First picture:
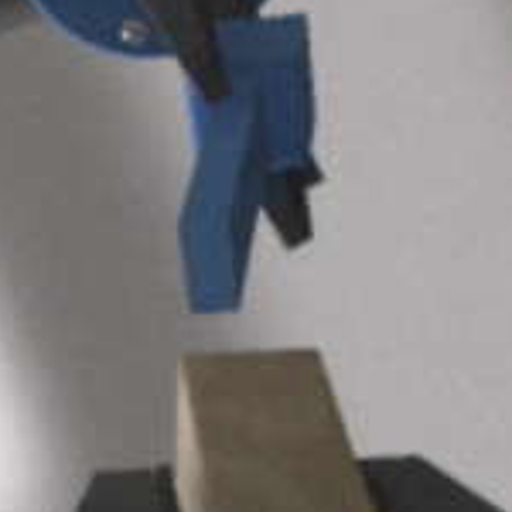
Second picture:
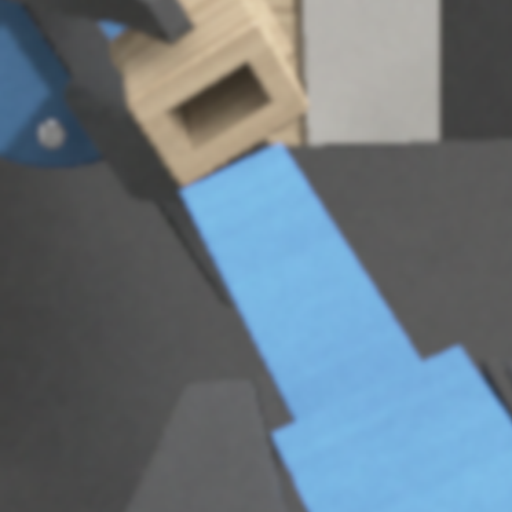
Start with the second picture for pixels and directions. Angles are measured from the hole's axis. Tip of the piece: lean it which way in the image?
Right
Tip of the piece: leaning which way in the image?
Left
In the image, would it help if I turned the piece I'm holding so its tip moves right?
Yes
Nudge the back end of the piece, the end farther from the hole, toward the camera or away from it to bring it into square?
Toward the camera
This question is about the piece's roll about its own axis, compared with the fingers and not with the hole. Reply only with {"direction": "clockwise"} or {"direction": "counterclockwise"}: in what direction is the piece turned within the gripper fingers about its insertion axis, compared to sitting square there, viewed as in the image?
{"direction": "counterclockwise"}
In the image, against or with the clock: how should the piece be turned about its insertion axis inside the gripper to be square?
with the clock
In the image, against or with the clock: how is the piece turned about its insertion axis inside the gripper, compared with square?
against the clock
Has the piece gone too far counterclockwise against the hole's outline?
No
